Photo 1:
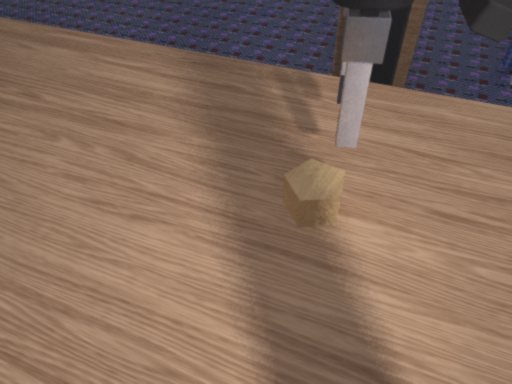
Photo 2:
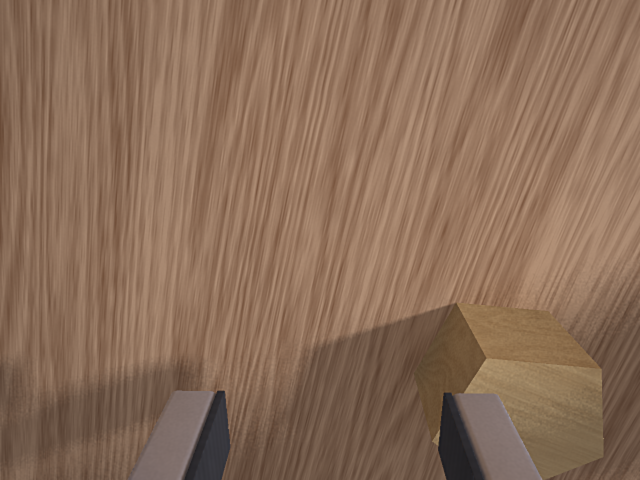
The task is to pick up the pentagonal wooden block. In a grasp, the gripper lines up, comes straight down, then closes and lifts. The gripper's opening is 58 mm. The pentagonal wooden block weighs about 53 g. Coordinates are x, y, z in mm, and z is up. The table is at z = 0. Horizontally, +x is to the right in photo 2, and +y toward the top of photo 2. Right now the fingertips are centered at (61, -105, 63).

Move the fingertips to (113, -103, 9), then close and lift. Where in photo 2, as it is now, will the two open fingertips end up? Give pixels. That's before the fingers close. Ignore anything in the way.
(394, 318) and (548, 319)

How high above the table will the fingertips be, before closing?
9 mm

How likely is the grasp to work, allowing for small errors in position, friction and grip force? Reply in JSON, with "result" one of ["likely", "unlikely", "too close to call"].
{"result": "unlikely"}

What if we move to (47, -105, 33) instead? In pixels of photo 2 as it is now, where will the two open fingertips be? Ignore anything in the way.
(207, 355) and (379, 356)

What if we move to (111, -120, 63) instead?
(404, 465) and (612, 468)

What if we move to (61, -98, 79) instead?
(210, 447) and (458, 450)

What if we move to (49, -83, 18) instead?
(217, 278) and (382, 278)

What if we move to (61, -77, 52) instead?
(229, 310) and (440, 311)

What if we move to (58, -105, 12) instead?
(250, 324) and (403, 325)

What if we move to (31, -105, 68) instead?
(109, 431) and (327, 434)
